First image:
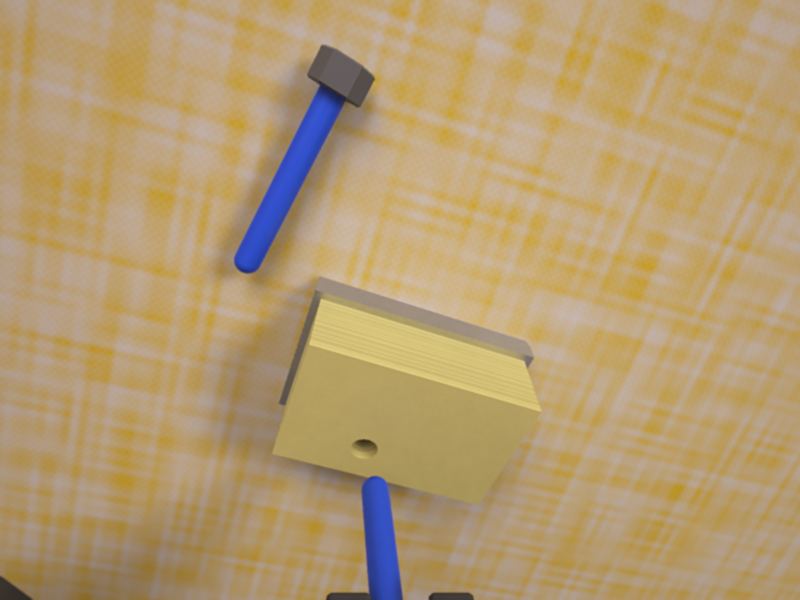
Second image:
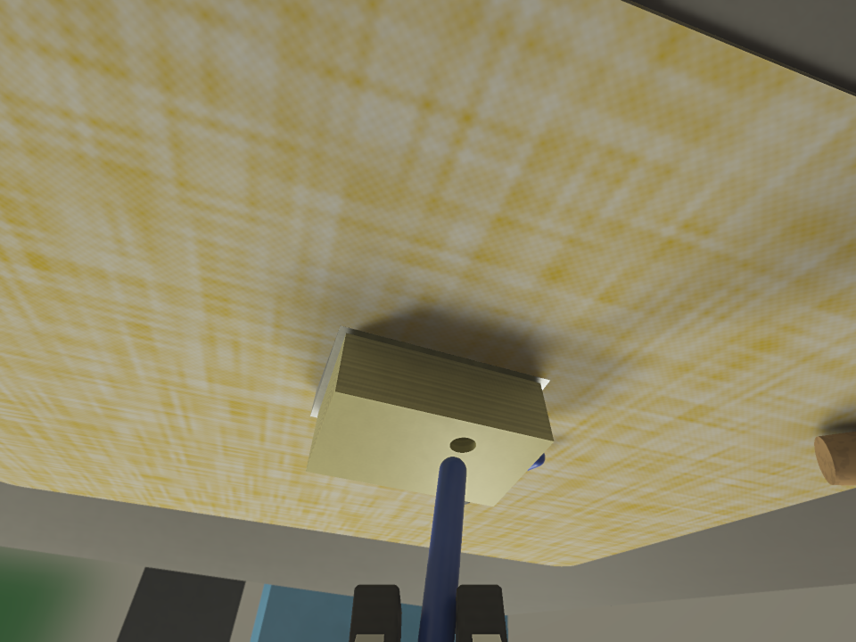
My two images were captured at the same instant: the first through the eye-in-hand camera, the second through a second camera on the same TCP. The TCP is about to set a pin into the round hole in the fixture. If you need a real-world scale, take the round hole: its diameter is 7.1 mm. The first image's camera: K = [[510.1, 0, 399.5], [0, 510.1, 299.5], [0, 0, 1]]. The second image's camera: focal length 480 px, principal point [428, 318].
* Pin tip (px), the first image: [374, 479]
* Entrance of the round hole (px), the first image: [364, 449]
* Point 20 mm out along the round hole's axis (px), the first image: [358, 517]
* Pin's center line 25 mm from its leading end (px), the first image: [384, 577]
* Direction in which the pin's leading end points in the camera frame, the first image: [-0.13, -0.53, 0.84]
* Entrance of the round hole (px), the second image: [462, 445]
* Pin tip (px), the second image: [454, 459]
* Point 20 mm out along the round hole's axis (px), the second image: [467, 518]
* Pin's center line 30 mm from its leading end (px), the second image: [441, 586]
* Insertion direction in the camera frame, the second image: [0.00, -0.66, 0.75]
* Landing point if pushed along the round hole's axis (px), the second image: [453, 437]
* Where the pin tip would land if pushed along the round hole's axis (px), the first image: [375, 458]
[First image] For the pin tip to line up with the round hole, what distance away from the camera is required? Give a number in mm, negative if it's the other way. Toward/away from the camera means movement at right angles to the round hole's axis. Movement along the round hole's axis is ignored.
-3
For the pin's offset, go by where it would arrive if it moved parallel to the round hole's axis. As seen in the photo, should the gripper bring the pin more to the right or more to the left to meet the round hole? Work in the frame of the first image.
It should bring it more to the left.
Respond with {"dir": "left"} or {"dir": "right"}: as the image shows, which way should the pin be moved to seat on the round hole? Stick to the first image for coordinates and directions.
{"dir": "left"}
